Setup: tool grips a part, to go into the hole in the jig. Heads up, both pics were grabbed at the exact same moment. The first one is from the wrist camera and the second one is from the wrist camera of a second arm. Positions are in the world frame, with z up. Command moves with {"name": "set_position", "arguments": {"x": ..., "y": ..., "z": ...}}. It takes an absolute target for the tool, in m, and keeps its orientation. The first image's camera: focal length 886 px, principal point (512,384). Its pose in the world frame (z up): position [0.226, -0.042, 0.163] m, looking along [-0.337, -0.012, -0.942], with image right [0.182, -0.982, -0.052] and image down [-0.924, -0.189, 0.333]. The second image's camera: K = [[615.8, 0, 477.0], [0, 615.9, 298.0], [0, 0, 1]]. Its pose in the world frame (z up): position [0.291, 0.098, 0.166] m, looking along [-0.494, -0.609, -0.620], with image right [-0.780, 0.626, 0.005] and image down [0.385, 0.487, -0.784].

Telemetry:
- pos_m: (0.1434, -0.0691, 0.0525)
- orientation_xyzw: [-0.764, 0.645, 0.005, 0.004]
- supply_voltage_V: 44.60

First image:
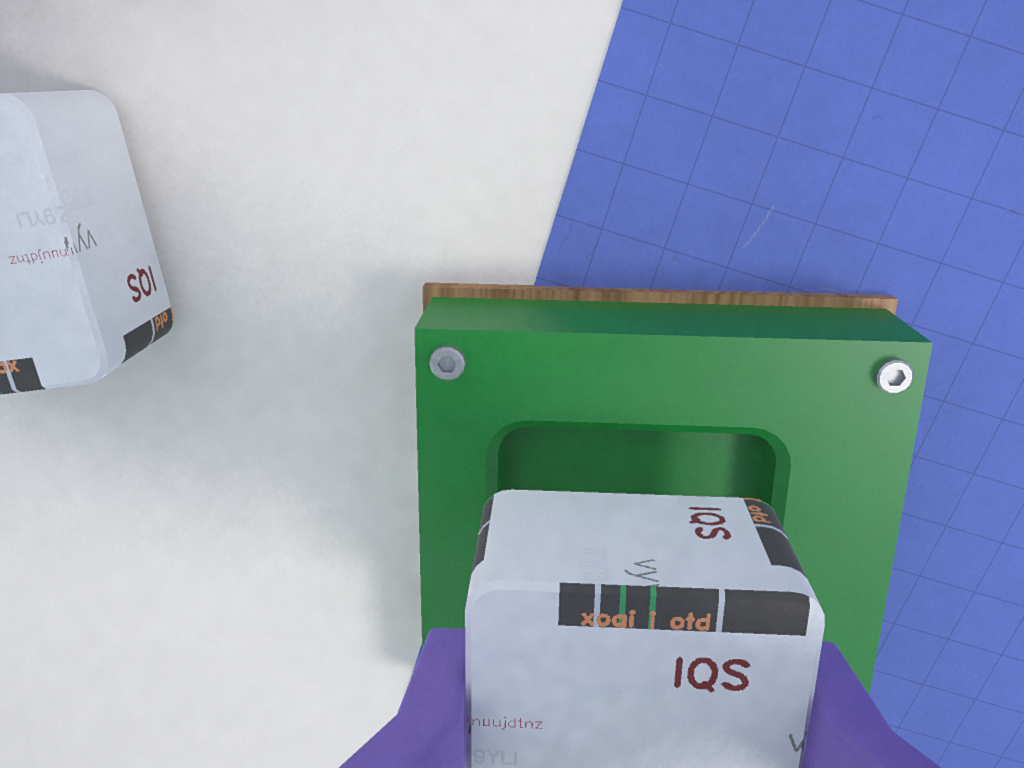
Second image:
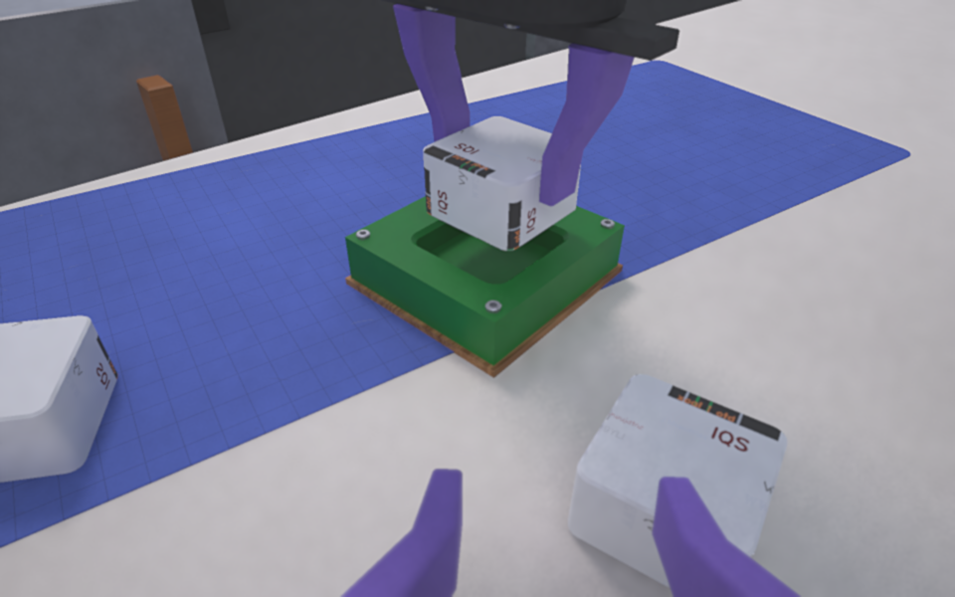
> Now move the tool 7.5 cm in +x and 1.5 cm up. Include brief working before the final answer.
Now at (0.1434, -0.0691, 0.0525)
Move by (0.0750, 0.0000, 0.0150)
x: 0.1434 + 0.0750 = 0.2184
y: -0.0691 + 0.0000 = -0.0691
z: 0.0525 + 0.0150 = 0.0675
Answer: {"name": "set_position", "arguments": {"x": 0.2184, "y": -0.0691, "z": 0.0675}}
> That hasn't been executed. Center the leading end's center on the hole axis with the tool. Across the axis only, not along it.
{"name": "set_position", "arguments": {"x": 0.1479, "y": -0.0704, "z": 0.0525}}
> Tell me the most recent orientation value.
[-0.764, 0.645, 0.005, 0.004]
